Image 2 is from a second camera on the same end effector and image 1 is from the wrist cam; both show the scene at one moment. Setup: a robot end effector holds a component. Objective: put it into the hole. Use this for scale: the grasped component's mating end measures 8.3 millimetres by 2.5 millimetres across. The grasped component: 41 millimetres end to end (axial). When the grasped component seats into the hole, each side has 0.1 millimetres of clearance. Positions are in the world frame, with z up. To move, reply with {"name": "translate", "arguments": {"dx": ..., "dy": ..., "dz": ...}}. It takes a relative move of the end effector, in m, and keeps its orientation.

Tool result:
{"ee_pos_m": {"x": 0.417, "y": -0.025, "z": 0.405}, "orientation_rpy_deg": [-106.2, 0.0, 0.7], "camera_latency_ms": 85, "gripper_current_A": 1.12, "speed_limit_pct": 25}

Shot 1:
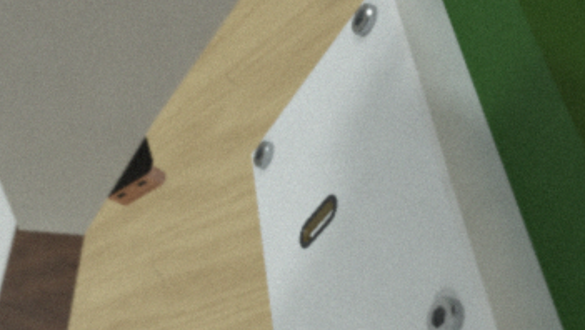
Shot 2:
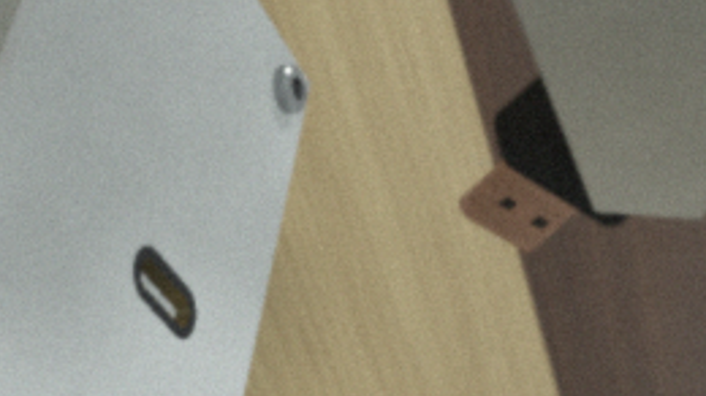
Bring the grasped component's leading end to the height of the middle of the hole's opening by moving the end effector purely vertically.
{"name": "translate", "arguments": {"dx": 0.000, "dy": 0.000, "dz": -0.029}}

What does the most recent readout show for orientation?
[-106.2, 0.0, 0.7]
